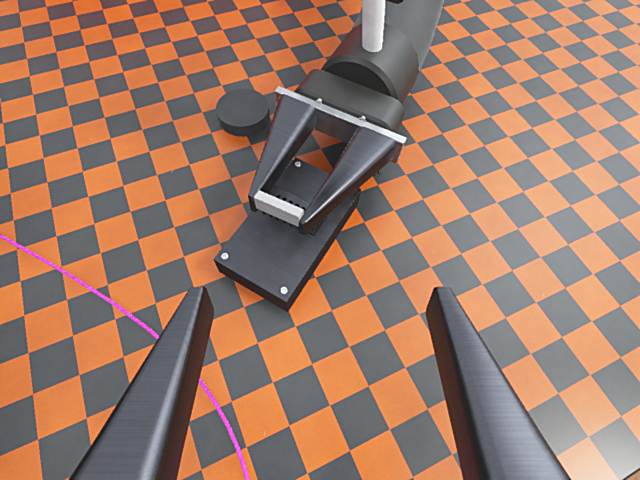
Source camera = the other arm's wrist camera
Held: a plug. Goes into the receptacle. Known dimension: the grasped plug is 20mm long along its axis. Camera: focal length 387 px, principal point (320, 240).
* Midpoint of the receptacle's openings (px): (293, 204)
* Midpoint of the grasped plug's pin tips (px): (281, 220)
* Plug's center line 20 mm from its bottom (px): (278, 203)
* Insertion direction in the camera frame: [-0.03, 0.47, 0.88]
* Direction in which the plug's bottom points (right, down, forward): [-0.01, 0.48, 0.88]
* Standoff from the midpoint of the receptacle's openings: 1.6 mm
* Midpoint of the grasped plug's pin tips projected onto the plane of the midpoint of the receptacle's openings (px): (281, 222)

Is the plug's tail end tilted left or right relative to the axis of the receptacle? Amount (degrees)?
Left, 1°

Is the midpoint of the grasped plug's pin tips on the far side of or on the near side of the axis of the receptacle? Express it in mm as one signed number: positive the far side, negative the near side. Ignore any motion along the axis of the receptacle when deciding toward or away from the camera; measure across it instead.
-13.5

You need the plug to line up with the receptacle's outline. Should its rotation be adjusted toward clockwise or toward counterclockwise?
It should be adjusted toward clockwise.

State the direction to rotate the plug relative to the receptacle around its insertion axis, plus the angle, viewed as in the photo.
clockwise, 4°
